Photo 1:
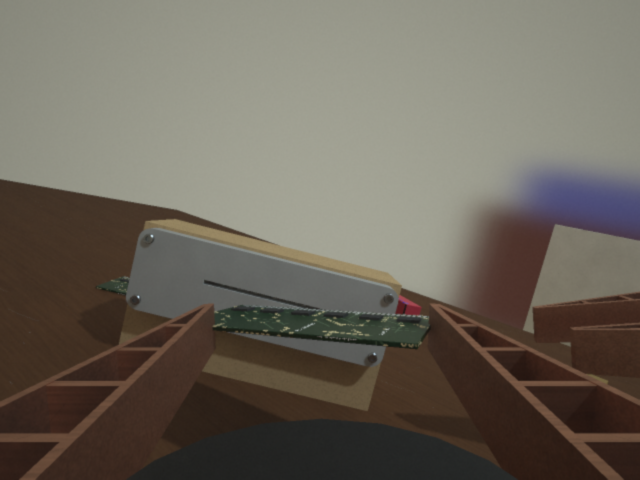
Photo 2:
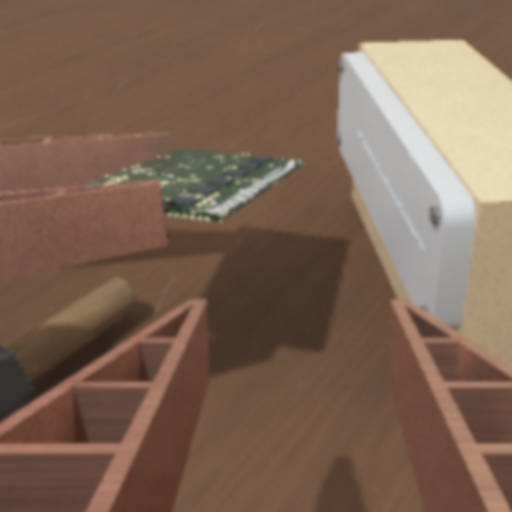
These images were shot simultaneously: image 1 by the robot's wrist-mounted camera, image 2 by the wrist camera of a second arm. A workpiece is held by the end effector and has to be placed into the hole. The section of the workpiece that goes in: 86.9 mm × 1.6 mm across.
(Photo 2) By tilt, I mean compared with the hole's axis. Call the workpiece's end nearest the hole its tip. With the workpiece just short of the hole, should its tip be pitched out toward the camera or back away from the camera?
Back away from the camera

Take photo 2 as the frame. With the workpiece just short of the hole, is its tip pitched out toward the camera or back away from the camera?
Out toward the camera

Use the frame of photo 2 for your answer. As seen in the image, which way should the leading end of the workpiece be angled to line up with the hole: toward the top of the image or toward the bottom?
top

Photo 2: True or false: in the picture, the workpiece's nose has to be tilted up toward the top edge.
True

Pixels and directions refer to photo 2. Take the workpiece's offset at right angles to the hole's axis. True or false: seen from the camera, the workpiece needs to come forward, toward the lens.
False

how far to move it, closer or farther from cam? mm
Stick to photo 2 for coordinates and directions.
farther, 23.4 mm

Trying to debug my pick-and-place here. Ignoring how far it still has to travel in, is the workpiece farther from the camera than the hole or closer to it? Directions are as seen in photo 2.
Closer
